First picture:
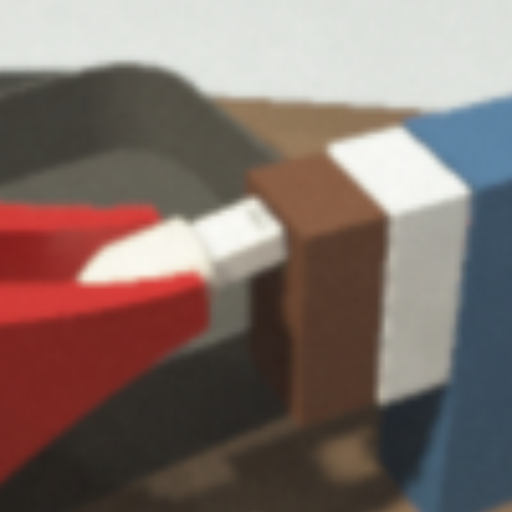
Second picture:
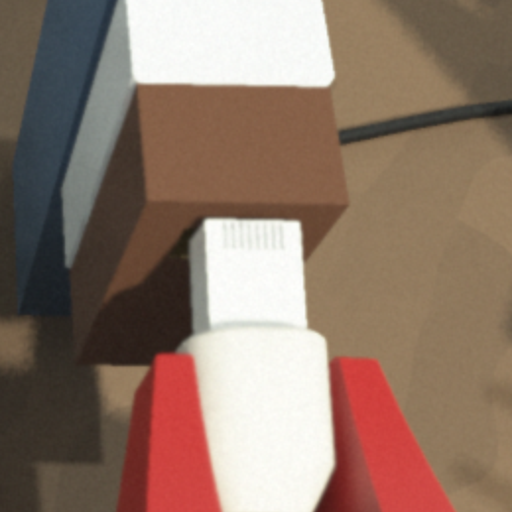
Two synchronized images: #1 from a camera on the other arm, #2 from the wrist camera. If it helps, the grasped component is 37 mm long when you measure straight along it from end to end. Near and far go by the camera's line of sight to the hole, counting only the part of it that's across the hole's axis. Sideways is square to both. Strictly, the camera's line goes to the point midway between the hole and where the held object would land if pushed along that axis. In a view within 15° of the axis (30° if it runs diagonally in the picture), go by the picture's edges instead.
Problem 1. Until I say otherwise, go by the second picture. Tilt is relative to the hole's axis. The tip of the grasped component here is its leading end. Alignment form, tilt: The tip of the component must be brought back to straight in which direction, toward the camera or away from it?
The tip must be brought back 8° away from the camera.
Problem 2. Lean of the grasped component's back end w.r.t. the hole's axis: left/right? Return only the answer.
left
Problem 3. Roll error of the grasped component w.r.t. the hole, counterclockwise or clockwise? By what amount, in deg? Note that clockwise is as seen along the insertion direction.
0 degrees
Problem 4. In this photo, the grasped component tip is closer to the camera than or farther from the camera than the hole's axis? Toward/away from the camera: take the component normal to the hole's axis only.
closer
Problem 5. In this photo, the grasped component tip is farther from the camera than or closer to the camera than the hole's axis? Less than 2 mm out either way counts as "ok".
closer
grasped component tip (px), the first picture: (271, 227)
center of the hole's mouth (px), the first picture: (273, 244)
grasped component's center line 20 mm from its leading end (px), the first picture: (175, 268)
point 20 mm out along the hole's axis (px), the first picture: (177, 271)
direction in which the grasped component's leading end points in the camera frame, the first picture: [0.88, -0.39, 0.28]
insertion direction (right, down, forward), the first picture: [0.88, -0.28, 0.38]
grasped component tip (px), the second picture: (242, 230)
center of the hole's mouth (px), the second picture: (221, 244)
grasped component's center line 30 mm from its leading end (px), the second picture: (255, 461)
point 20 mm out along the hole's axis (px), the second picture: (237, 382)
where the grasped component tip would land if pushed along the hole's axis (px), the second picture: (242, 223)
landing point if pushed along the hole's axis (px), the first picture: (276, 226)
